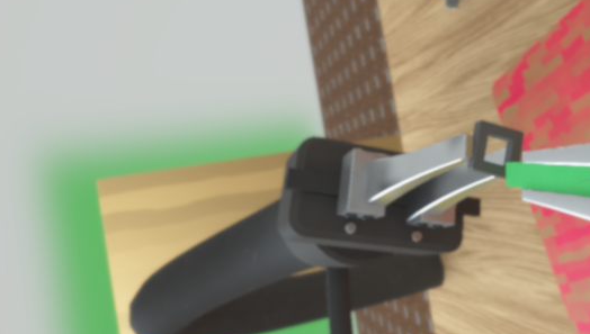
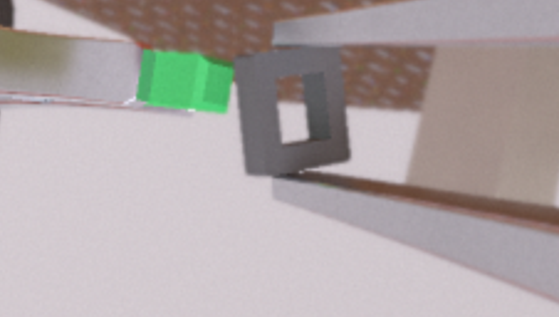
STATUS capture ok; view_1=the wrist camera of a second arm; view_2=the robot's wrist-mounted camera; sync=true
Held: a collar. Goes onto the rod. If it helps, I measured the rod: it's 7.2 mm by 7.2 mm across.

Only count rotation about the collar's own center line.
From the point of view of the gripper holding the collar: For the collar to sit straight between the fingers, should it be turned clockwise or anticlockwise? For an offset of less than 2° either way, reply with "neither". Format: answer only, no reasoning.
Clockwise

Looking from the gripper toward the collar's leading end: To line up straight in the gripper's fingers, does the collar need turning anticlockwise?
No

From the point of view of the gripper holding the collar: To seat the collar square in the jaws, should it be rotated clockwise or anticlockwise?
Clockwise
